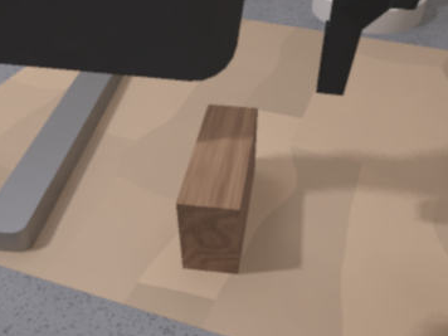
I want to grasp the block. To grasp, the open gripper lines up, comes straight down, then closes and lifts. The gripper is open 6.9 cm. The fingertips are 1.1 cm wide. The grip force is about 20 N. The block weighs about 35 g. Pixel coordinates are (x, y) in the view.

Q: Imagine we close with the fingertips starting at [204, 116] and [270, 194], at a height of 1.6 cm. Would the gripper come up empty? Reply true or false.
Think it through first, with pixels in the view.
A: Way in: clear.
The fingers overlap it by 2.0 cm from their tips.
They meet a corner or a slope.
That's too steep for friction to hold.
Answer: true
